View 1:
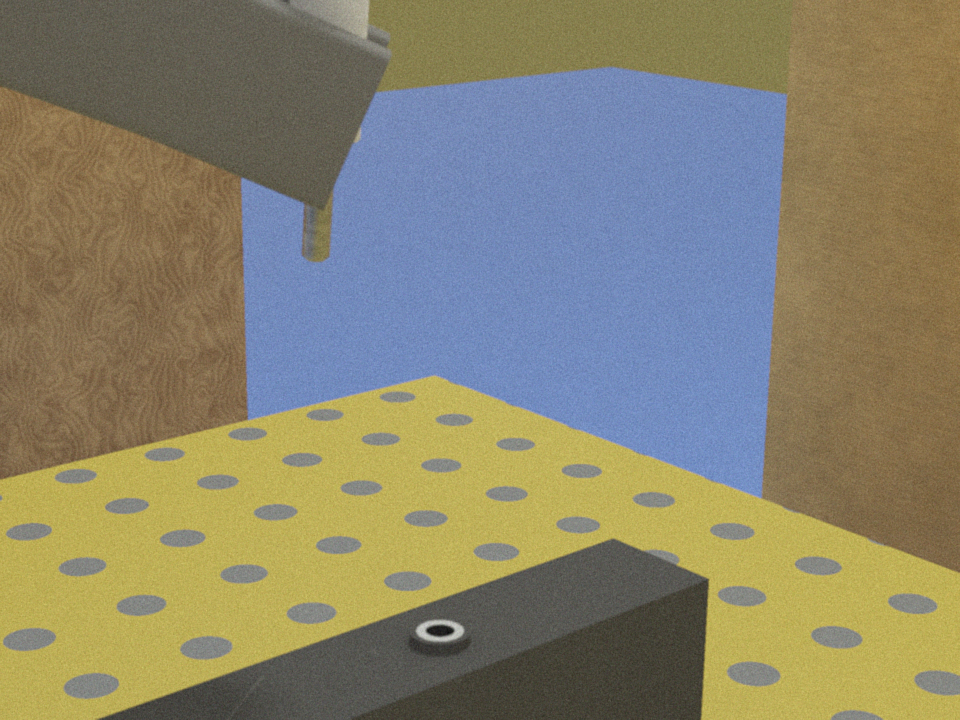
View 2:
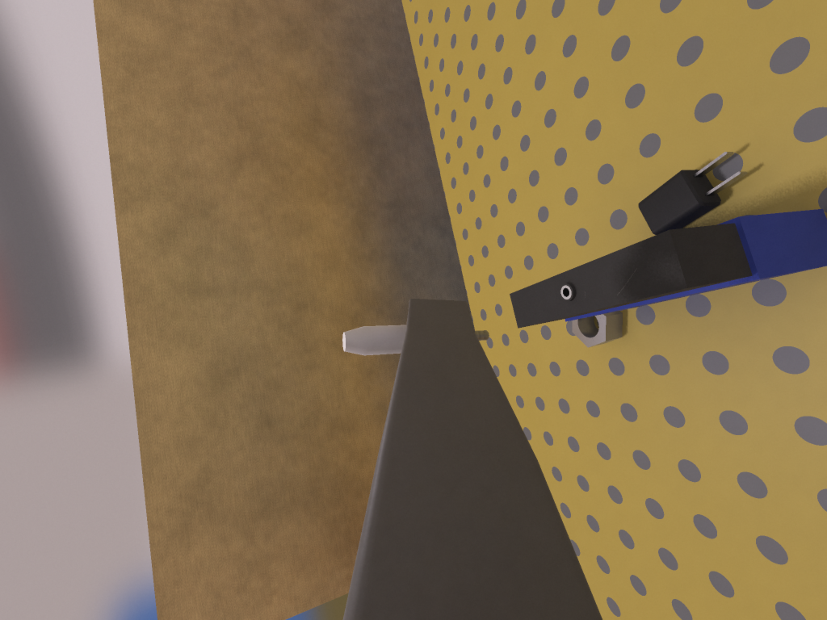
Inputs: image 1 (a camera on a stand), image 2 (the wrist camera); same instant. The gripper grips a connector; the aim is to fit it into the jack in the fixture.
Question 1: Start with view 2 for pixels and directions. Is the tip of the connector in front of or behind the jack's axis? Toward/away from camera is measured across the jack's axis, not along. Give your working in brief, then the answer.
View 2: tip at (487, 335), jack at (566, 292)
View 1: tip at (315, 258), jack at (440, 630)
Let g be the gap along the axis, d the offset away from view 2's camera, and s the offset downward in view 2
s ≈ 12.4 mm
In view 2 it looks 31.9 mm out along the axis: 0.73 g + 0.68 d - 0.03 s = 31.9
In view 1 it looks -17.8 mm across the axis (right is positive): 0.81 d - 0.59 s = -17.8
Solving: g = 56.3 mm, d = -12.9 mm
Answer: In front

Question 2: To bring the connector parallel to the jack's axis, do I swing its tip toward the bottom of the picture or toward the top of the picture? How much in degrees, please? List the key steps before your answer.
Tip at (487, 335)
50 mm back along its center line: (365, 340)
If it were straight, that would be at (367, 359)
The difference has a component of 18.4 px toward the top of the picture
At about 2.81 px/mm, that's 18.4 / 2.81 = 6.5 mm
Its rear end leans asin(6.5 / 50) = 7° that way, so its tip points toward the bottom of the picture
Answer: 7° up

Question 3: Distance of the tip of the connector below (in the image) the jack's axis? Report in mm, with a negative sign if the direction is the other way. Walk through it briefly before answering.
Tip at (487, 335), jack at (566, 292)
Gap along the axis ≈ 56.2 mm
Pushed straight in, it lands at (592, 314)
Its miss has a component of 26.0 px toward the bottom of the picture
Scale that way ≈ 2.1 px/mm
Offset = 26.0 / 2.1 = 12.4 mm
Answer: 12.4
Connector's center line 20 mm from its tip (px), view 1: (322, 121)
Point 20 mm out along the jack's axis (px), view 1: (440, 505)
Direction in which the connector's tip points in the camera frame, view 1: [-0.09, 0.92, 0.39]
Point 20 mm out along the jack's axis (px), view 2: (533, 297)
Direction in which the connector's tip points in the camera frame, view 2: [0.94, -0.01, 0.35]
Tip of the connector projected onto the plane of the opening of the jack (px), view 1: (321, 623)
